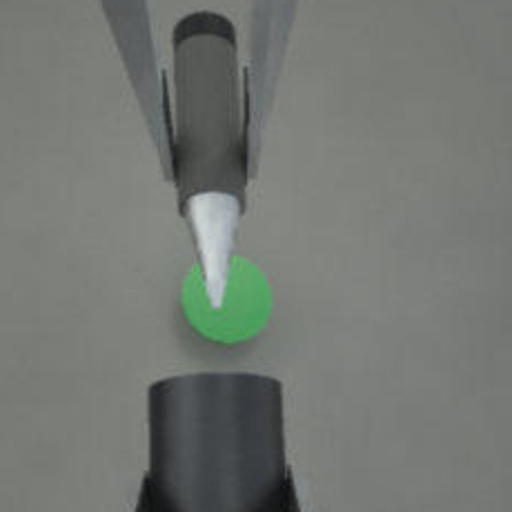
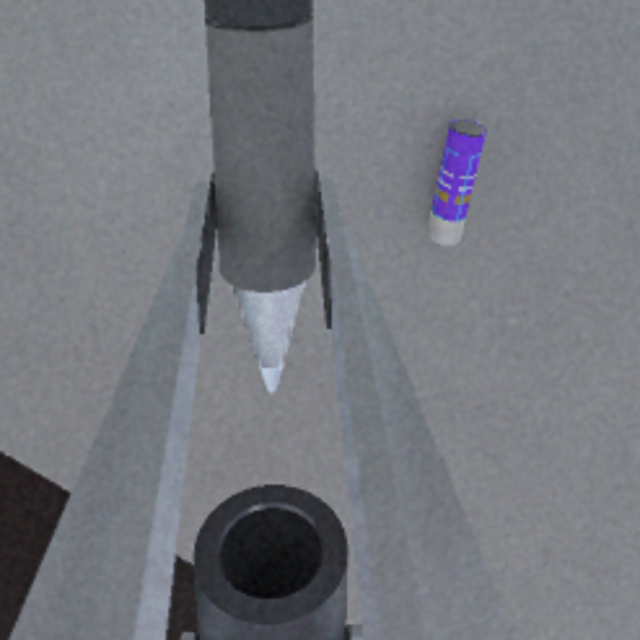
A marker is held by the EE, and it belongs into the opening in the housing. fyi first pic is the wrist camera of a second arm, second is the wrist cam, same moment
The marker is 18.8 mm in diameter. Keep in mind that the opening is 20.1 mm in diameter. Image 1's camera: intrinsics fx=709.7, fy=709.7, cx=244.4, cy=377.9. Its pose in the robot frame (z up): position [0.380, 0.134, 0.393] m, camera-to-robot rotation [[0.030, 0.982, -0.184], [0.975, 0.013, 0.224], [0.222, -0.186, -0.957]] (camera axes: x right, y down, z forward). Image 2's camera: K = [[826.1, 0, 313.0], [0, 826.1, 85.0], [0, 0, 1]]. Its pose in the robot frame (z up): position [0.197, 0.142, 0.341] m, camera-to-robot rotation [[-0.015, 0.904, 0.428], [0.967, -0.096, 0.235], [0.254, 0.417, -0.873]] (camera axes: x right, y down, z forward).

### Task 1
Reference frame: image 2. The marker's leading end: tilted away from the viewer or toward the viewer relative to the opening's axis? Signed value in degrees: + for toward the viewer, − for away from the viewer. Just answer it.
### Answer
+3
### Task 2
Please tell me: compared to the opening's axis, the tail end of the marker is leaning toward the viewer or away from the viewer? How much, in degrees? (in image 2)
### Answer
3° away
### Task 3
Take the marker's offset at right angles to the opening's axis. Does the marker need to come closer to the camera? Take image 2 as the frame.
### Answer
Yes.
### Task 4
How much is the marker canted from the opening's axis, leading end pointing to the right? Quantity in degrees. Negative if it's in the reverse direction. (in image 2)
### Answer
+1
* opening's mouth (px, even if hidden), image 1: (215, 388)
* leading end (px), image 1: (216, 308)
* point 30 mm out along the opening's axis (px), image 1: (211, 267)
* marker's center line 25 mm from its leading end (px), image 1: (212, 223)
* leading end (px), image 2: (272, 389)
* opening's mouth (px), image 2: (271, 548)
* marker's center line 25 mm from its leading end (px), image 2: (268, 284)
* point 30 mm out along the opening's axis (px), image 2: (268, 434)
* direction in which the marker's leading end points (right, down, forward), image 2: [0.01, 0.94, 0.34]
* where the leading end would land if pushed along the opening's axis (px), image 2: (274, 479)
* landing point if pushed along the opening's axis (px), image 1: (219, 402)
